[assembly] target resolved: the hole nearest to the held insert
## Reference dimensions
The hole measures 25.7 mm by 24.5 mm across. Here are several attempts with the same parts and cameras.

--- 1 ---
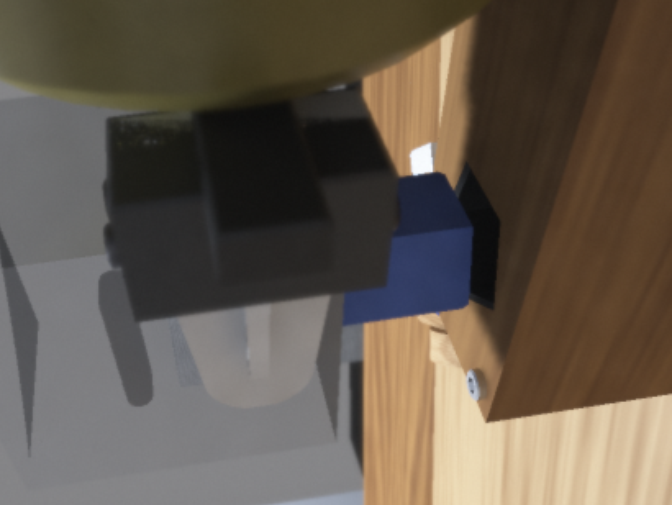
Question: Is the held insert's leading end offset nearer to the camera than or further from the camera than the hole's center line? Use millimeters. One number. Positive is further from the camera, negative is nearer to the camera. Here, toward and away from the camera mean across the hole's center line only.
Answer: 0.0
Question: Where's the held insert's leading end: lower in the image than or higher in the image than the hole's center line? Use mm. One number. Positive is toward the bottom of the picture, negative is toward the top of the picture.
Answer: 0.0
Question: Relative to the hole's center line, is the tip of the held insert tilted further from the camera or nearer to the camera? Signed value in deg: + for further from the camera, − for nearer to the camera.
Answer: 0

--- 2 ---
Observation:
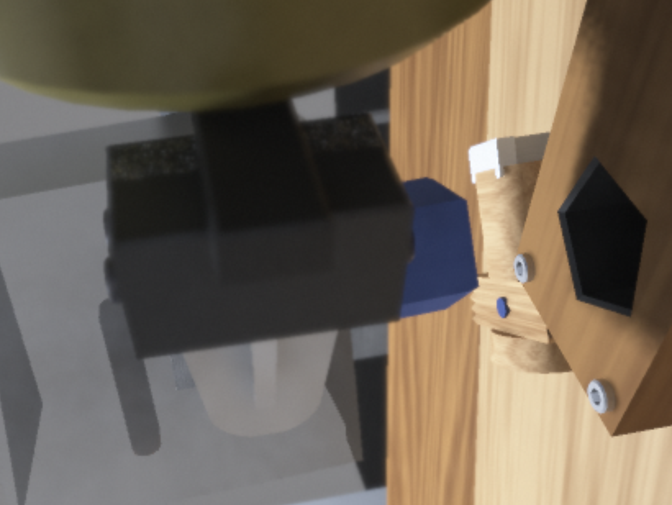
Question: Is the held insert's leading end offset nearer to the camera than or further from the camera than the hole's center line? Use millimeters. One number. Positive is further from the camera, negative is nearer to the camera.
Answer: +11.0
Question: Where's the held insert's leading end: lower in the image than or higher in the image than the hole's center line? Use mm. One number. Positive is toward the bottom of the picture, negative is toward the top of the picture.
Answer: -4.0
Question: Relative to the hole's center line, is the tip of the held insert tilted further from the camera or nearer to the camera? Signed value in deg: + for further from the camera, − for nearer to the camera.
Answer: +1

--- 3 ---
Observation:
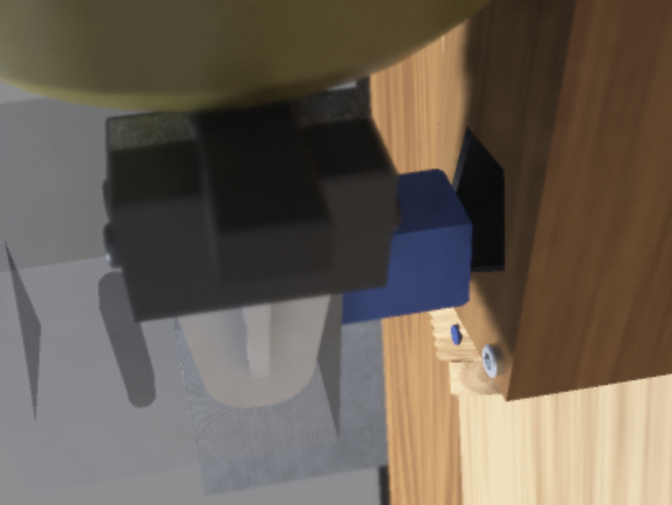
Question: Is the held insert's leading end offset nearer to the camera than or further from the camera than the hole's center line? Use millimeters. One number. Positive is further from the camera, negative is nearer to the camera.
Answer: +3.2
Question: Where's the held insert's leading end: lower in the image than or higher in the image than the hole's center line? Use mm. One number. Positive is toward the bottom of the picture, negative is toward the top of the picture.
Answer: +5.3
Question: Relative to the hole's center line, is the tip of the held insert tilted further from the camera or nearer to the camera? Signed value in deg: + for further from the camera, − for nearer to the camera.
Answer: 0

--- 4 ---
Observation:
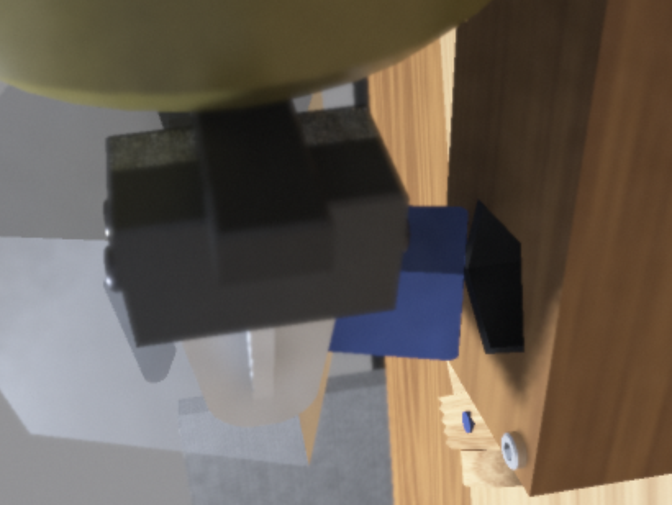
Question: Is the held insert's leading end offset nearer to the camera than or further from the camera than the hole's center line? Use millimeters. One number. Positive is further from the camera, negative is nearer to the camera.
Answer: -0.1
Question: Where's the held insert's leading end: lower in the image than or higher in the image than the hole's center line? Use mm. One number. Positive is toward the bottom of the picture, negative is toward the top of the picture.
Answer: -0.1
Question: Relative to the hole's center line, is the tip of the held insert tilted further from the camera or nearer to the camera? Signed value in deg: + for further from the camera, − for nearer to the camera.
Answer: -19

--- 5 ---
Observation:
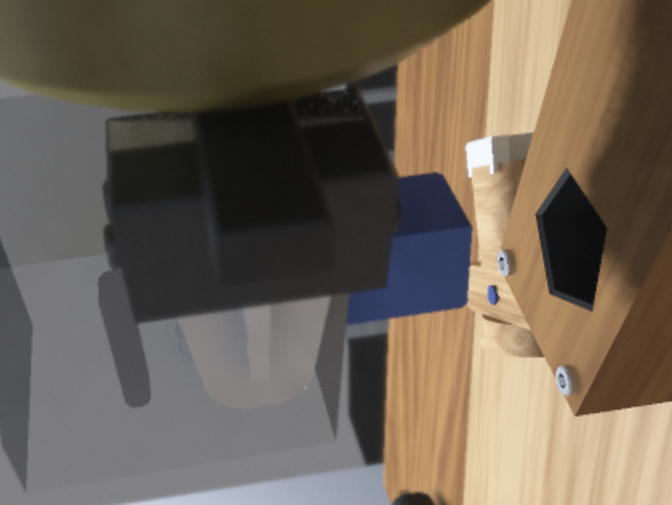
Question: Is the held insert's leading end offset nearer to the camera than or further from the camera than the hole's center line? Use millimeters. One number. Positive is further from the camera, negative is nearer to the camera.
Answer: -3.4
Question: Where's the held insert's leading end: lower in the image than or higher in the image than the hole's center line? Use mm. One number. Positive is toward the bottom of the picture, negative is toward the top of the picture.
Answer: -3.2
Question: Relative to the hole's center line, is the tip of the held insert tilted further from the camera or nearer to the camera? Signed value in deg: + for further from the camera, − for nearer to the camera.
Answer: +2

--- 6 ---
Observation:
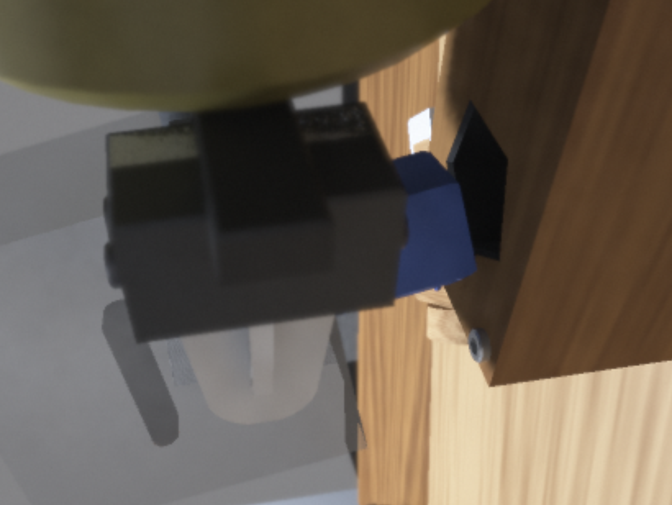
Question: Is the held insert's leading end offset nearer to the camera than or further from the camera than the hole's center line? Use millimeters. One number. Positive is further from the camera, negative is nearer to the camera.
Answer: +4.9
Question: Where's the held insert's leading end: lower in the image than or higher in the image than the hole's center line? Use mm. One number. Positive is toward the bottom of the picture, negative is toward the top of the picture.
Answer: +5.0
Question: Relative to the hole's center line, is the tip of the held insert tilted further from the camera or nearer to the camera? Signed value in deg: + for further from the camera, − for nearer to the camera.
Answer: -5

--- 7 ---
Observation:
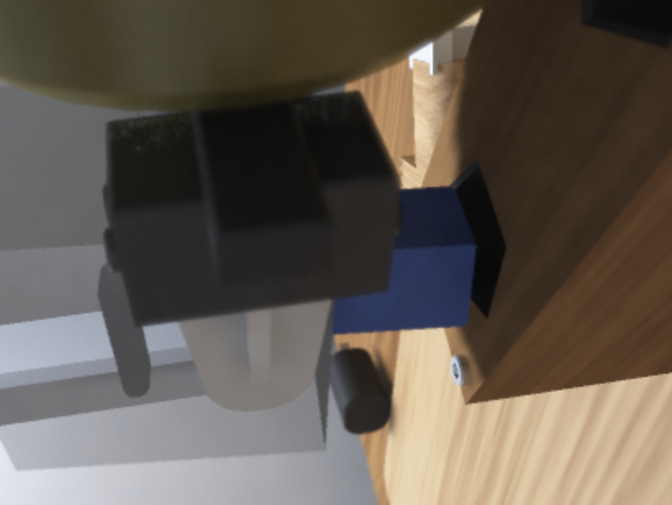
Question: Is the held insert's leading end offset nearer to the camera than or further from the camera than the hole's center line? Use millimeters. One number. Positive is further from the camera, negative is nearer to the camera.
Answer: +4.5
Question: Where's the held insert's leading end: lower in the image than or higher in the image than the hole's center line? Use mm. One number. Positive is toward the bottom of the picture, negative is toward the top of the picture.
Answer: +3.3
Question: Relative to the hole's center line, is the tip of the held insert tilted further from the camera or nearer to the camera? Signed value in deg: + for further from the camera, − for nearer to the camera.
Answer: -3

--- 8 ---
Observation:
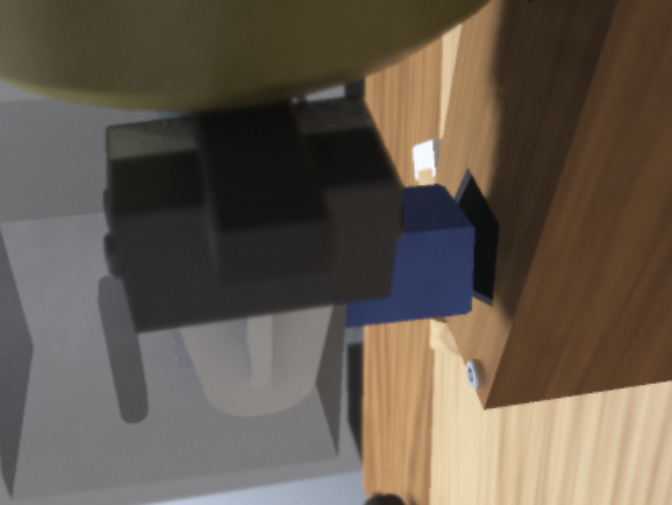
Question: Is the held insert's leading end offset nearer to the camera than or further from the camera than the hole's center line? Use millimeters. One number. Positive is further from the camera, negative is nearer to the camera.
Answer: -10.0
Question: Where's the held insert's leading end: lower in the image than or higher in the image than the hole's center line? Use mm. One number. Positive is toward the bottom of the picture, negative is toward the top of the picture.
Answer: +2.1
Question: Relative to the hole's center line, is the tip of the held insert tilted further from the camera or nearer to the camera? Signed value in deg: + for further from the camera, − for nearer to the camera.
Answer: +2
